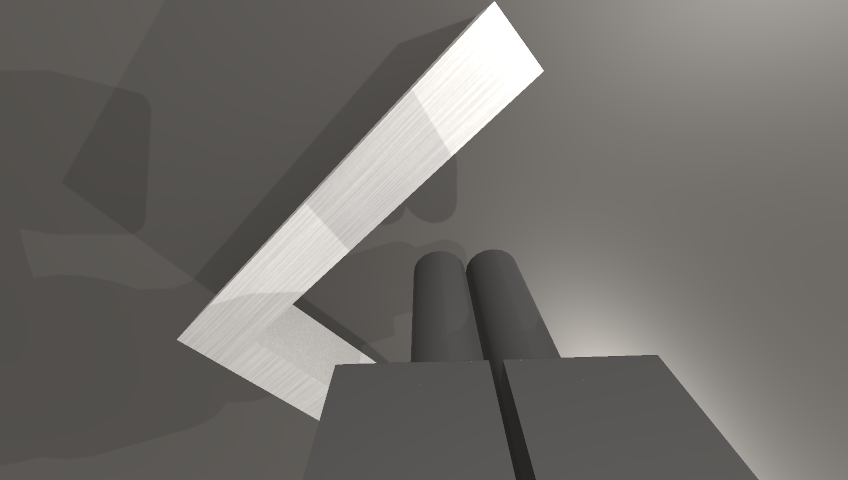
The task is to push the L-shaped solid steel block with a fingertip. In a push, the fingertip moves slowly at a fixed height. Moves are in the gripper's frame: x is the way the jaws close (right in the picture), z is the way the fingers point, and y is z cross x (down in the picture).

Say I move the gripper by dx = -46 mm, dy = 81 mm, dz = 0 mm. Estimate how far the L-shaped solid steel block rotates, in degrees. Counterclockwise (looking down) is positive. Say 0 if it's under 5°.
-30

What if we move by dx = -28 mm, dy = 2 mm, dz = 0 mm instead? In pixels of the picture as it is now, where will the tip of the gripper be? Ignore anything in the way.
(364, 293)
